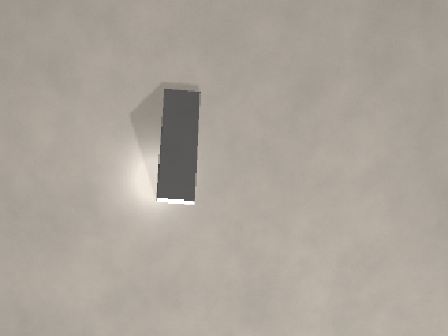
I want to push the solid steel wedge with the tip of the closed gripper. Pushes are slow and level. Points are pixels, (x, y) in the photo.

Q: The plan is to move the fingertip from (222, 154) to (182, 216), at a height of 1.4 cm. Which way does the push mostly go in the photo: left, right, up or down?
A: down

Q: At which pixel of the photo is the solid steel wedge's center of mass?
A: (177, 163)

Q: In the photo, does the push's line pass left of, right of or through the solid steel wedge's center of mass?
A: Right of it

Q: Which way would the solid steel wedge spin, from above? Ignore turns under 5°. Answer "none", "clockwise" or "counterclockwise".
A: clockwise
